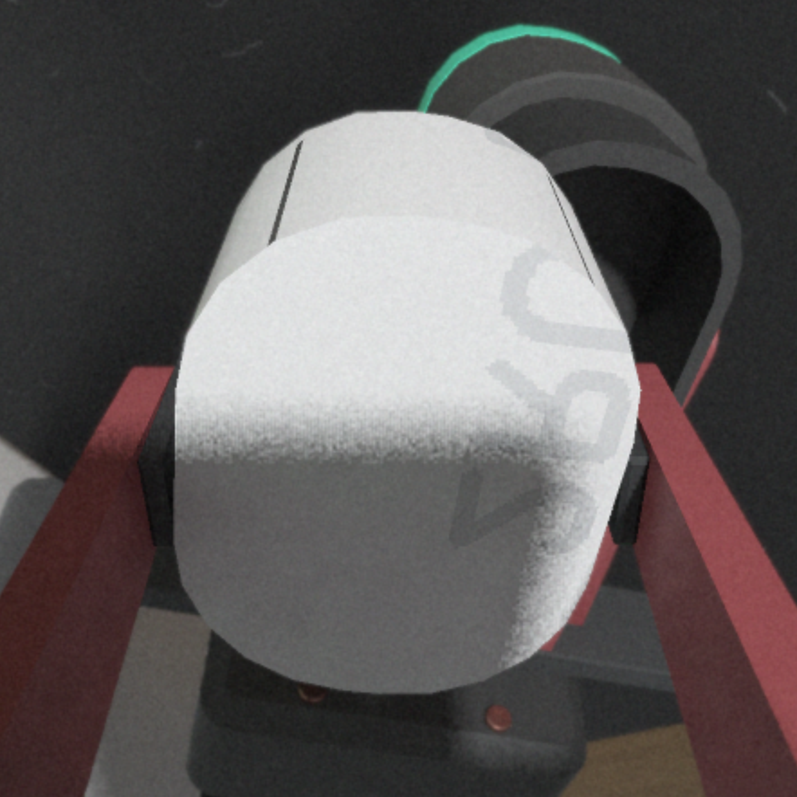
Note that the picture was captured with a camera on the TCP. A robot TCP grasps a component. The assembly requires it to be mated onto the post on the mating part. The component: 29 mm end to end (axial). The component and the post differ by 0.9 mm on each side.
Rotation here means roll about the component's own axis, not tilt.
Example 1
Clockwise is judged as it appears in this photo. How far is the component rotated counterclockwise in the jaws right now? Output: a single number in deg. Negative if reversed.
-8
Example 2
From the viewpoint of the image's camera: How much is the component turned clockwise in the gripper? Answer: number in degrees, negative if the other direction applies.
8
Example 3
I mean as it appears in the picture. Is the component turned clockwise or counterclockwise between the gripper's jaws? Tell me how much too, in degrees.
clockwise, 8°
